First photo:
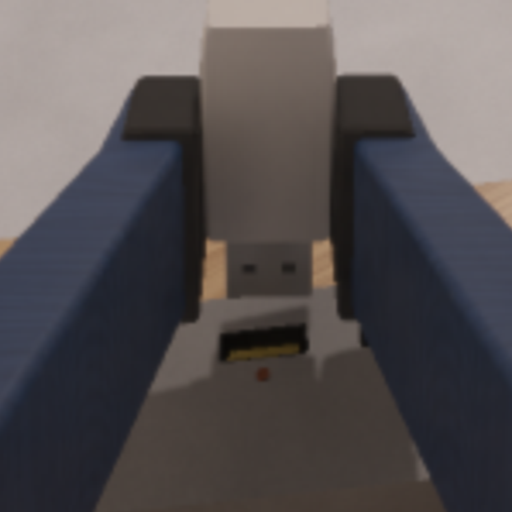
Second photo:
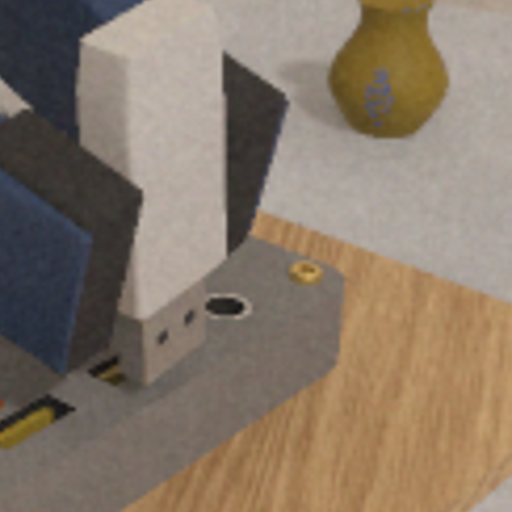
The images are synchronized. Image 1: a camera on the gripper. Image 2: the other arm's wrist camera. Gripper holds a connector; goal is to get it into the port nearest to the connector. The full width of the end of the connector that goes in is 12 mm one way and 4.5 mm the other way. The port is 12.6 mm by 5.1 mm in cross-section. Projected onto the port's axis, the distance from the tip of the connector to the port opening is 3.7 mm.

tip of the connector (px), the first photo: [268, 286]
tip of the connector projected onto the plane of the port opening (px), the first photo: [272, 305]
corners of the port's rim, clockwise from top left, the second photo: [84, 372], [148, 336], [177, 349], [114, 386]
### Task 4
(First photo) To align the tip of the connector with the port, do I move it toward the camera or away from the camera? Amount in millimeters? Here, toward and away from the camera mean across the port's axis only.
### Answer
toward, 6.1 mm
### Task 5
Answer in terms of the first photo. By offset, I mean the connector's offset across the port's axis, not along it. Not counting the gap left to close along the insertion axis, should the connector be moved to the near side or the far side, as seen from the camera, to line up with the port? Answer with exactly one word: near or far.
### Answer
near
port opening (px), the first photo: [263, 343]
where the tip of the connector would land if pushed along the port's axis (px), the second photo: [162, 382]
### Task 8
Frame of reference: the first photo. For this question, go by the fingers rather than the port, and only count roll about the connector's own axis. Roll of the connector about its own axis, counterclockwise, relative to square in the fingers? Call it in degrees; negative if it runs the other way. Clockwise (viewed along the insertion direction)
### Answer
0.0
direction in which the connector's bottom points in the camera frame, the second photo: [0.03, 0.78, 0.62]
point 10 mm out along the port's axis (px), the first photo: [252, 292]
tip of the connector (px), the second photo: [163, 357]
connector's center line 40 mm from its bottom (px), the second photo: [150, 77]
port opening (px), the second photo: [131, 360]
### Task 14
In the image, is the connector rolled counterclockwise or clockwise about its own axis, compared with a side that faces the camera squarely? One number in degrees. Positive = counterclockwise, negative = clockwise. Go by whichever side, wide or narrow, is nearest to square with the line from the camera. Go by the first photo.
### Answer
0.0
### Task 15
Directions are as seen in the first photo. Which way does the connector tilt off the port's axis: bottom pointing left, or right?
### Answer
left
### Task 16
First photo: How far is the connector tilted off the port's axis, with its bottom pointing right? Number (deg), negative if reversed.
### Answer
-8.4
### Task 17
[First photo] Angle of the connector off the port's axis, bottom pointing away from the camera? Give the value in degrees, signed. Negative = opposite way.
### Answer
-0.9
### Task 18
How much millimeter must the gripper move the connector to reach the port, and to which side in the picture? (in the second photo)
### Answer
4.1 mm to the left
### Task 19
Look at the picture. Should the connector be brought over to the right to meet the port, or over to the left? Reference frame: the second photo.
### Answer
left
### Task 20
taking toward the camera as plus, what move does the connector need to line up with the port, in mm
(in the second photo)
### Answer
-5.1 mm
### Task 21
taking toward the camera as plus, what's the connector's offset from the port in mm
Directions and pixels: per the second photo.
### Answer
+5.1 mm
